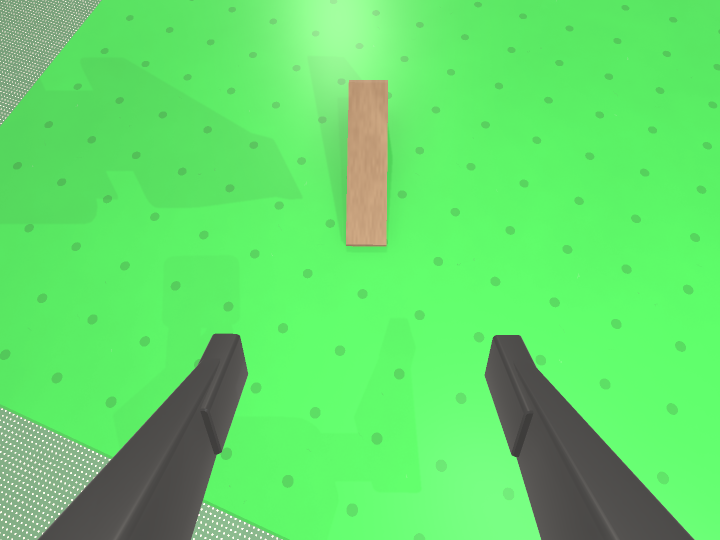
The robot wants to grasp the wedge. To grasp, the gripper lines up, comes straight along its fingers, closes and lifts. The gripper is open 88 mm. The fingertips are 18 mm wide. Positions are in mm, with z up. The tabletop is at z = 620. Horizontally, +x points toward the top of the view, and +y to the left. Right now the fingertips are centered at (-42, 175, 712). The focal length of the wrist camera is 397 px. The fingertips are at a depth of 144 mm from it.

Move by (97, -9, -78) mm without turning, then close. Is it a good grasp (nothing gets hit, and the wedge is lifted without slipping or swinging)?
No
